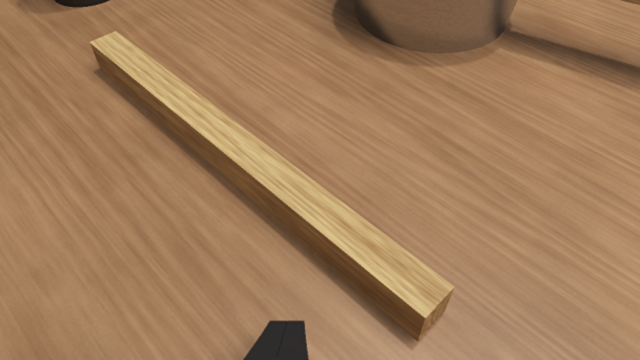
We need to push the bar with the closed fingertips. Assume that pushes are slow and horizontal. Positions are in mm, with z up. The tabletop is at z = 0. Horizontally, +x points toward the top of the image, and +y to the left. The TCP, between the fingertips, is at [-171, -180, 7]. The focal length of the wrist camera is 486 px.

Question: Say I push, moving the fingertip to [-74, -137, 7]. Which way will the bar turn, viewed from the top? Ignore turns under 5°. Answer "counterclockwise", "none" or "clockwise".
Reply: none

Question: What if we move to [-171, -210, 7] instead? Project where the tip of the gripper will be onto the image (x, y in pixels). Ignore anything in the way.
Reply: [372, 339]
